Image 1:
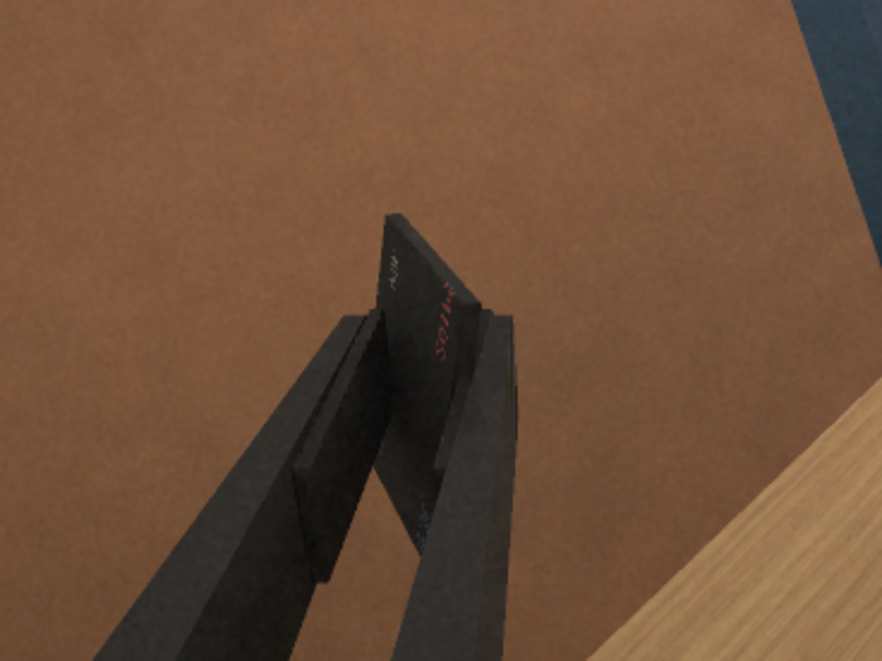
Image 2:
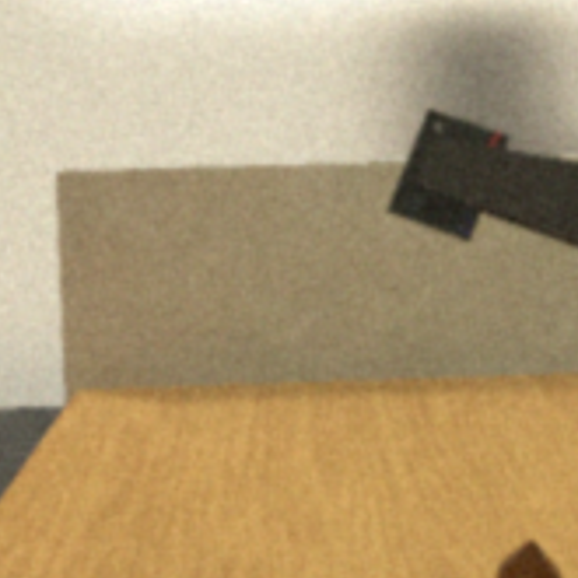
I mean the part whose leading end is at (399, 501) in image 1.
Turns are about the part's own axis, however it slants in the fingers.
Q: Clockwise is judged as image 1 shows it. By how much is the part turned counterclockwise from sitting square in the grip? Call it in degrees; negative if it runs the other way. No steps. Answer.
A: 32
